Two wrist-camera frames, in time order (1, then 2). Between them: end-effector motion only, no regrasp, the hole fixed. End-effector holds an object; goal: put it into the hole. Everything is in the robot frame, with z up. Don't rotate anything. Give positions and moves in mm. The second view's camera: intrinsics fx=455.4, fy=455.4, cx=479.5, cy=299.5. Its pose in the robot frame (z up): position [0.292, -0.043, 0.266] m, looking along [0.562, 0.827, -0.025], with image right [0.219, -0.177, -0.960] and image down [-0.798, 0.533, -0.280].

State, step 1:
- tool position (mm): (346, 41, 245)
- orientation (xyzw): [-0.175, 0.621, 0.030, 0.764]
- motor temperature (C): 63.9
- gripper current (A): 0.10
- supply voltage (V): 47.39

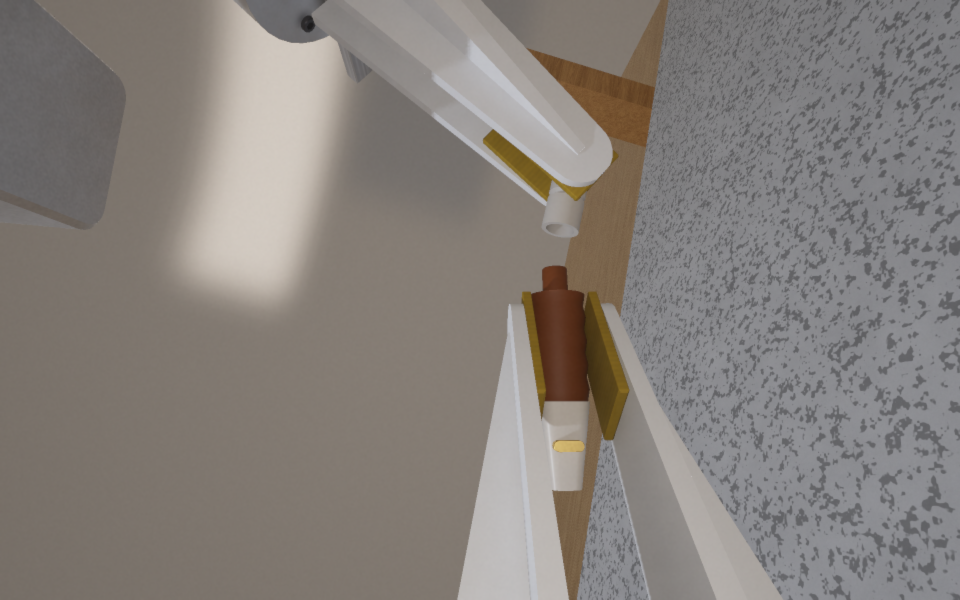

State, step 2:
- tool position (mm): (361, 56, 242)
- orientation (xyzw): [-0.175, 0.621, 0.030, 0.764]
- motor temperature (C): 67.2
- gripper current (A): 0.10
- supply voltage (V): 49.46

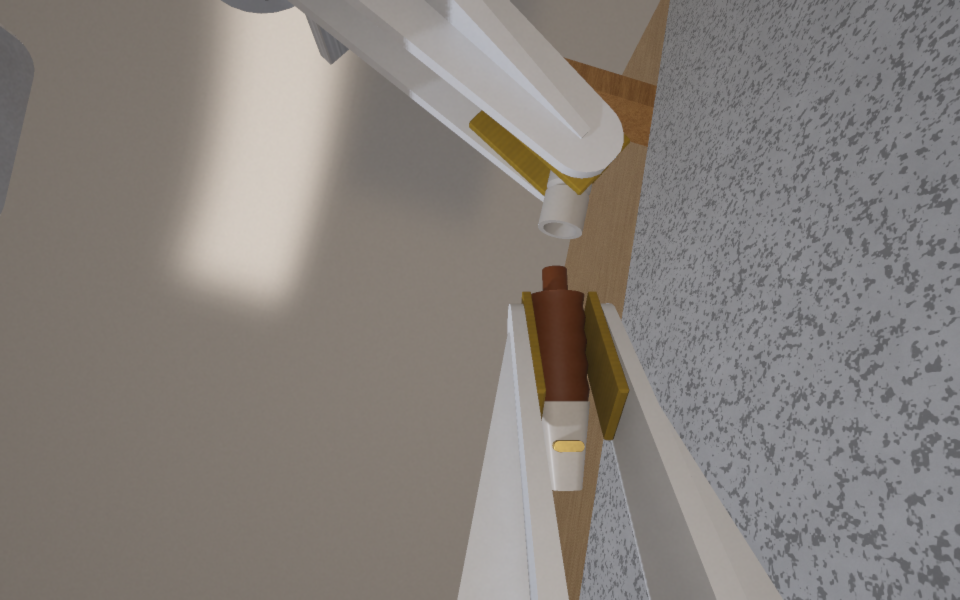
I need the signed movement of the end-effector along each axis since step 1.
(15, 15, -3)
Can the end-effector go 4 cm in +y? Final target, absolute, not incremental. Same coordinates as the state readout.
(361, 96, 242)
